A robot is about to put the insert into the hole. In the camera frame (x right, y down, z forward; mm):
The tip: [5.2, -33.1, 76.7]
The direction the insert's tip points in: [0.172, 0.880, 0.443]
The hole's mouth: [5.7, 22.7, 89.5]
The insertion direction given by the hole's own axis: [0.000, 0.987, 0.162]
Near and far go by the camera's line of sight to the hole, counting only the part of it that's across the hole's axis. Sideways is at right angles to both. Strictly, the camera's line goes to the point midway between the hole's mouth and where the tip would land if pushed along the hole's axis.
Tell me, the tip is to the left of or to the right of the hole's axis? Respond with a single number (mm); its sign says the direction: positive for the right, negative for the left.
-0.3
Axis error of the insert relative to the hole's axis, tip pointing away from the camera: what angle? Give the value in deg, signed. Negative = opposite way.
18
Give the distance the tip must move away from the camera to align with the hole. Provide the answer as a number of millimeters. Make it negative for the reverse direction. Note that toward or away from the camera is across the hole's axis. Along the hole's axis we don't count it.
3.5
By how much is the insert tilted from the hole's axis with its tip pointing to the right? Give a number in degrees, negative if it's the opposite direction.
9
